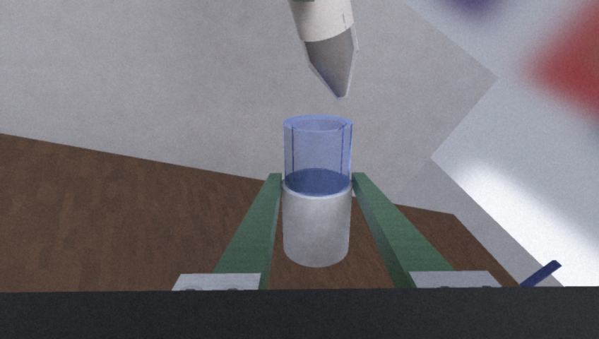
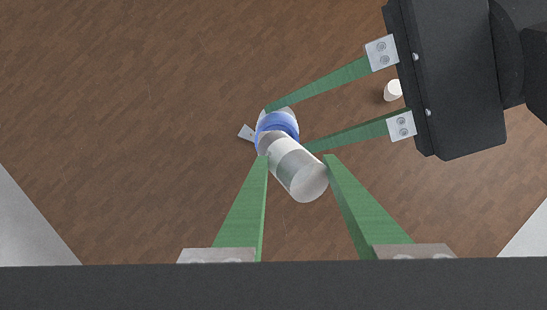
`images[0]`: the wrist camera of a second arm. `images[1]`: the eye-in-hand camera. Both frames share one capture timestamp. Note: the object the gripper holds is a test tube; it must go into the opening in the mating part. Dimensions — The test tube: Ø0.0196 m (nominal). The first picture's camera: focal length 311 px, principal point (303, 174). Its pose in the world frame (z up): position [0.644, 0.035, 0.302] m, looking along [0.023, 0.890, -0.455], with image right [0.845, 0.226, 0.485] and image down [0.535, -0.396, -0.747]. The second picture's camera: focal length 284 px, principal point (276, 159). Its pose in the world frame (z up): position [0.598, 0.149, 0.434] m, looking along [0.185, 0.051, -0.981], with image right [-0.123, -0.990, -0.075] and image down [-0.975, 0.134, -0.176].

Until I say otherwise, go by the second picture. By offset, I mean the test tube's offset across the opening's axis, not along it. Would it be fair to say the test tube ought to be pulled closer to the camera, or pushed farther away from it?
pushed

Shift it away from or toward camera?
Away

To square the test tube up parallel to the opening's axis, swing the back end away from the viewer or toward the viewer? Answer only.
toward

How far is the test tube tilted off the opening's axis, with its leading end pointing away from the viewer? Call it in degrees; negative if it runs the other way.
-6

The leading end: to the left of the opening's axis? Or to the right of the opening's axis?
left

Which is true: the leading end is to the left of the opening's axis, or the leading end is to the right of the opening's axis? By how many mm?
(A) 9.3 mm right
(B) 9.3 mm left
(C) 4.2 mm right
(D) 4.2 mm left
B
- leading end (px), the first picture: (341, 96)
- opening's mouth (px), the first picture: (317, 122)
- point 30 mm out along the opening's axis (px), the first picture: (319, 41)
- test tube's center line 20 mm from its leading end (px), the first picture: (330, 49)
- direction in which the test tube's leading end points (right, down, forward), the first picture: [0.29, 0.68, 0.67]
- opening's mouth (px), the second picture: (276, 142)
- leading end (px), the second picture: (262, 135)
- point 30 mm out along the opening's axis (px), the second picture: (276, 158)
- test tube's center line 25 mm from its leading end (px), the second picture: (280, 153)
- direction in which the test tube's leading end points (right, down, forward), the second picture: [-0.41, -0.43, 0.80]
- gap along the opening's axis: 9.5 mm
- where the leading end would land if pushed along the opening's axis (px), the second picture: (262, 131)
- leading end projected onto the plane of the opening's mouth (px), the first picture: (340, 119)

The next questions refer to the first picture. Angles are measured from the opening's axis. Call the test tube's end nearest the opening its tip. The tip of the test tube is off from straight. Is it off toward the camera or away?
away
